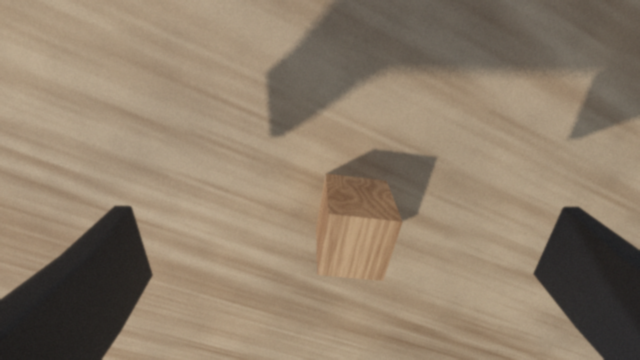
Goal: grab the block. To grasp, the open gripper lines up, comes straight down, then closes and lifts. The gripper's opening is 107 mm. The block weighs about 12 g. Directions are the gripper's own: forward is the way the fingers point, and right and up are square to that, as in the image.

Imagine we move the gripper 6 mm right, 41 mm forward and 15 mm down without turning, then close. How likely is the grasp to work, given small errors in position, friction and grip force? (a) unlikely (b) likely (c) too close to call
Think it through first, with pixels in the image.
Open fingertips: (214, 204) and (485, 204)
Their height above the table: 11 mm
Way in: clear.
The fingers overlap it by 18 mm from their tips.
Width at the pads: 27 mm
Once gripped, the pads press on it head-on.
Weight: about 12 g
Center of mass: (353, 225), 7 mm horizontally from the middle of where it's gripped
The pads can hold that.
Answer: b
